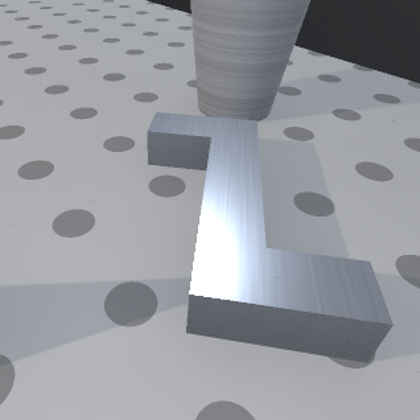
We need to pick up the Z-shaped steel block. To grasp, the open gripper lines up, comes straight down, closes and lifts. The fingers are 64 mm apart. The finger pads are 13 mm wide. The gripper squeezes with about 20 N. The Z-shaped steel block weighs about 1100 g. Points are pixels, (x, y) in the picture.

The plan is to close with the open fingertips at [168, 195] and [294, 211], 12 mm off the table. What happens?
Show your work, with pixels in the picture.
Way in: clear.
The fingers overlap it by 12 mm from their tips.
Width at the pads: 27 mm
Once gripped, the pads press on it head-on.
Weight: about 1100 g
Center of mass: [230, 200], 2 mm horizontally from the middle of where it's gripped
The pads can hold that.
Answer: It's held firmly, and lifts cleanly.
